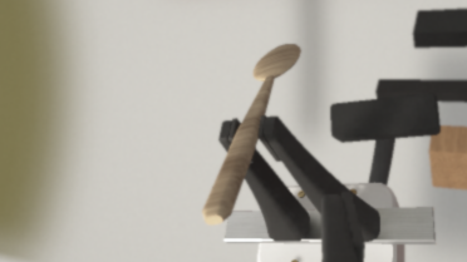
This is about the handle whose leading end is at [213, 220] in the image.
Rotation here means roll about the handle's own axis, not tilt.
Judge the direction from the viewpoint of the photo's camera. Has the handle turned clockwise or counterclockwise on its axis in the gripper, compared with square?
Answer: counterclockwise

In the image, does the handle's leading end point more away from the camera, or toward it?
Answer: toward

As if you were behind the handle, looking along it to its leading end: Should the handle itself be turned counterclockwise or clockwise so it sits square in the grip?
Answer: counterclockwise
